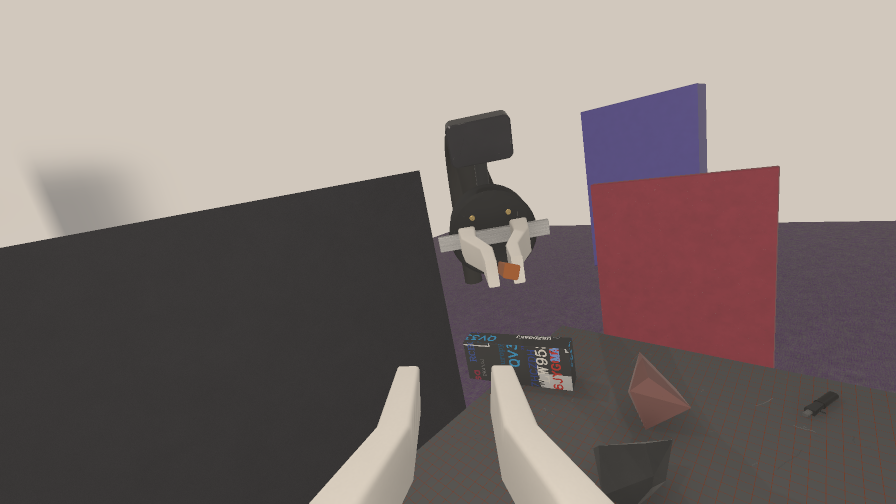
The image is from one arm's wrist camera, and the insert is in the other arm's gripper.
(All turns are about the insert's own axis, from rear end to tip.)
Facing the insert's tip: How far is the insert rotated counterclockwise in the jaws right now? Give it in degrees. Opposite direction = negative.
-19
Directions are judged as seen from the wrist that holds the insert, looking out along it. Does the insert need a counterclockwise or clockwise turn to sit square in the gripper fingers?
Clockwise
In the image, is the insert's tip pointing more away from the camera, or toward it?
Toward
